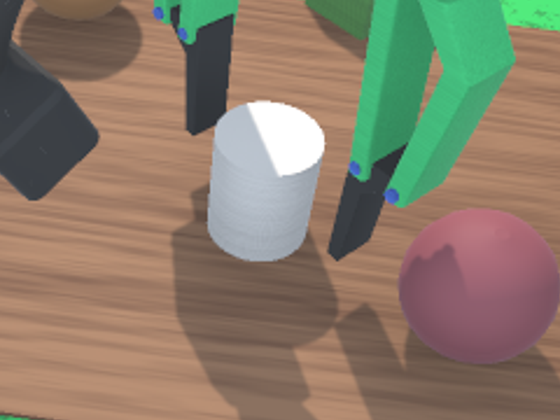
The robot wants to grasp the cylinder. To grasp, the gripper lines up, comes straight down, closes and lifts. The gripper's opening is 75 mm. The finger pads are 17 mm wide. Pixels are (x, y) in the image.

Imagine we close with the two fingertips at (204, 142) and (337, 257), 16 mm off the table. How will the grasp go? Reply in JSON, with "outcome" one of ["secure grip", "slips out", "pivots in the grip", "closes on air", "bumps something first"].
{"outcome": "secure grip"}
